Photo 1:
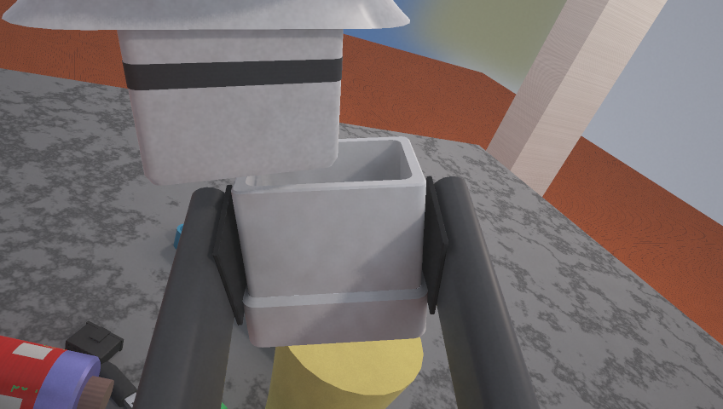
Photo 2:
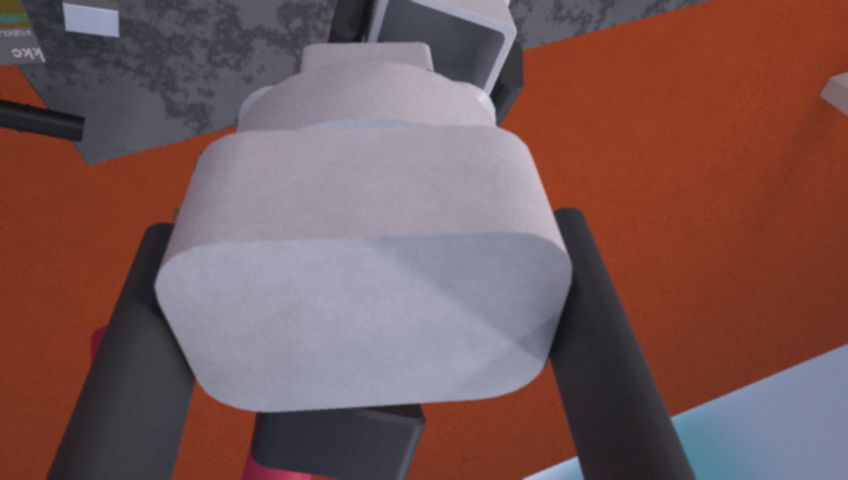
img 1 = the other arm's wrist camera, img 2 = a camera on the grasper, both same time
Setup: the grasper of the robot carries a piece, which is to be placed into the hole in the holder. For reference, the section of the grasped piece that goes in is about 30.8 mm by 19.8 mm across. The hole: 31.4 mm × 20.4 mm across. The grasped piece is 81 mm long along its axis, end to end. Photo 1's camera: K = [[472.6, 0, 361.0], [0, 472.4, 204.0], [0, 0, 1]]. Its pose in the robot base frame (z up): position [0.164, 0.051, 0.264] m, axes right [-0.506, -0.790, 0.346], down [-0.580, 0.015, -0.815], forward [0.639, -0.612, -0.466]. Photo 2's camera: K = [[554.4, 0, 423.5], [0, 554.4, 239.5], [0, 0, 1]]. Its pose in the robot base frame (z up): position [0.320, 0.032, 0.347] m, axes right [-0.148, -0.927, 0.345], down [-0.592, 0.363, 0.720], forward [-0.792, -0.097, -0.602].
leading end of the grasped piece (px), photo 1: (240, 152)
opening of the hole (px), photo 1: (329, 160)
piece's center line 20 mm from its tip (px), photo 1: (231, 35)
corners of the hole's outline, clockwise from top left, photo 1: (258, 145), (399, 139), (413, 179), (243, 186)
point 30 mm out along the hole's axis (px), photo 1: (320, 1)
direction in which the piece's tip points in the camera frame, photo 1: [-0.07, 0.86, 0.51]
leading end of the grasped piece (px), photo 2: (368, 78)
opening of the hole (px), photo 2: (436, 52)
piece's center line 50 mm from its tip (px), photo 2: (370, 205)
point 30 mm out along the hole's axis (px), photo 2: (440, 106)
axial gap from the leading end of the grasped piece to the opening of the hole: 6.5 mm
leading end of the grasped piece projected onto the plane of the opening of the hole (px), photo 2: (370, 67)
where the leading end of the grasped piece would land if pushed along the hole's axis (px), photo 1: (245, 185)
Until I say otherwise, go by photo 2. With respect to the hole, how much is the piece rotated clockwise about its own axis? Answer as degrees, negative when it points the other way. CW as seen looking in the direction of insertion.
-18
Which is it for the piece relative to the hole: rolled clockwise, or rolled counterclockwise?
counterclockwise
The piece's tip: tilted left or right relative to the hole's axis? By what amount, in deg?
left, 4°
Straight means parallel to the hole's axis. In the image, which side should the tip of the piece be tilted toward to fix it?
Right
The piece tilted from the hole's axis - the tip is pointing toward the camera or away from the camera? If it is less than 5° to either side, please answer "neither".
neither
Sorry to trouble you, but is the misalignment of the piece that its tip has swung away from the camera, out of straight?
No
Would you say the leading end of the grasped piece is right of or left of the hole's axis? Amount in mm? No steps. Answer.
left, 17.4 mm
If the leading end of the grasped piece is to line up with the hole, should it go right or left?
right
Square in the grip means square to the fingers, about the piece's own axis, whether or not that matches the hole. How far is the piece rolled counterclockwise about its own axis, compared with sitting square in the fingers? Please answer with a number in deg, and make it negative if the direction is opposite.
0
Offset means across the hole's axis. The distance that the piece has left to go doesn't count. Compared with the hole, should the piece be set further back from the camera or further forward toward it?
Further forward
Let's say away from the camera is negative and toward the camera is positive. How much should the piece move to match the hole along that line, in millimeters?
+5.2 mm
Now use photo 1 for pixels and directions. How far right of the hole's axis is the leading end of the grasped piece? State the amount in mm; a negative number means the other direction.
-16.5
